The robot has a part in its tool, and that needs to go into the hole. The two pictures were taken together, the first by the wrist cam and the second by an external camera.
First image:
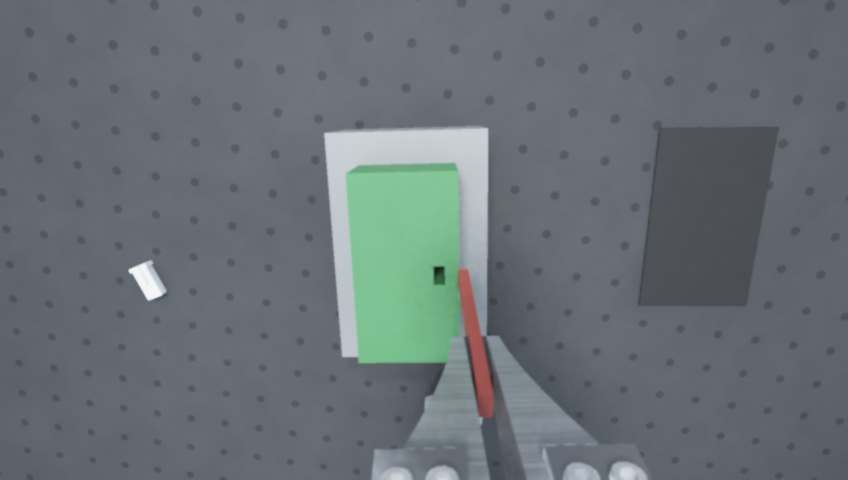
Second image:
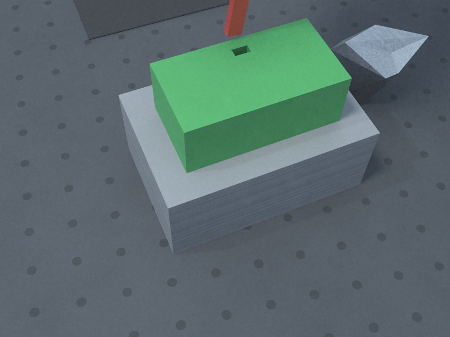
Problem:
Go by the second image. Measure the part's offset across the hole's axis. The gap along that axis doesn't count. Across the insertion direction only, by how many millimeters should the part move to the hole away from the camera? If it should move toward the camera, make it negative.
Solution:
-8.0 mm
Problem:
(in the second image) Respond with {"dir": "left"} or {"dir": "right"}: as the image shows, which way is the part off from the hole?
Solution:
{"dir": "left"}
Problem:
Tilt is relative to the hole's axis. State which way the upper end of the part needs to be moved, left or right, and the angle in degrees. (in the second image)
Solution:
Left, 7.6 degrees
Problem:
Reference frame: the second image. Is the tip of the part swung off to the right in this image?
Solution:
No.
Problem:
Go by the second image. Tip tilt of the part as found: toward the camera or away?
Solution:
As found, the tip is tilted 6.0° toward the camera.
